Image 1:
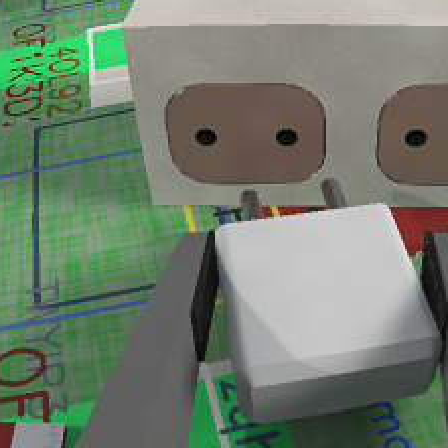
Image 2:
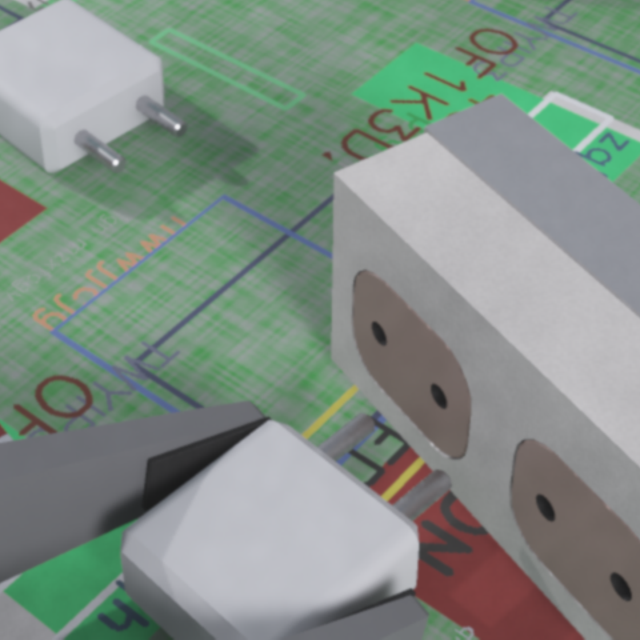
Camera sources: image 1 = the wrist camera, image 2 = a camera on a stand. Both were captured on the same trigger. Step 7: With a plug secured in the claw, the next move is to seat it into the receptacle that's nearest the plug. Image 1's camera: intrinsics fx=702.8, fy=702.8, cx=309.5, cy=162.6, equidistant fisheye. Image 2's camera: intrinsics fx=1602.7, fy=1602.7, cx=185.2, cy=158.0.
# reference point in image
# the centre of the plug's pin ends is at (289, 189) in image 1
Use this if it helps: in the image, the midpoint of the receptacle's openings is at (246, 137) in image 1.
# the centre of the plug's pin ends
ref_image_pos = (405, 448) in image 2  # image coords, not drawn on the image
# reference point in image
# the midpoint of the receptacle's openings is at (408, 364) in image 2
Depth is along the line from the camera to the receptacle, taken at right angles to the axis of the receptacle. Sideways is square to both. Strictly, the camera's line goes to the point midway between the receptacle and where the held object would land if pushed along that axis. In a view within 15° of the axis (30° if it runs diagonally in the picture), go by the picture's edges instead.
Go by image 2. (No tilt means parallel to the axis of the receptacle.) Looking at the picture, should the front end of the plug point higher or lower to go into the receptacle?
lower

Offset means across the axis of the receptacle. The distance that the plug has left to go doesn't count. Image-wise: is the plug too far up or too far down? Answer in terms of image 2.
Too far down

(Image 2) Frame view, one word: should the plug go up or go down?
up

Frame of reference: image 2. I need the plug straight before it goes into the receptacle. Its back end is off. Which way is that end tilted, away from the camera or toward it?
Toward the camera.

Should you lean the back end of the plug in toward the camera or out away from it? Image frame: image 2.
away
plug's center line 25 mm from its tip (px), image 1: (310, 267)
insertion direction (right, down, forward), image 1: [0.02, -0.63, 0.78]
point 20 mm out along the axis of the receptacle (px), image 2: (320, 407)
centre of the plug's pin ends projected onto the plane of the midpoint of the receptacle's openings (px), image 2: (438, 431)
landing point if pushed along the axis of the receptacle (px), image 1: (290, 168)
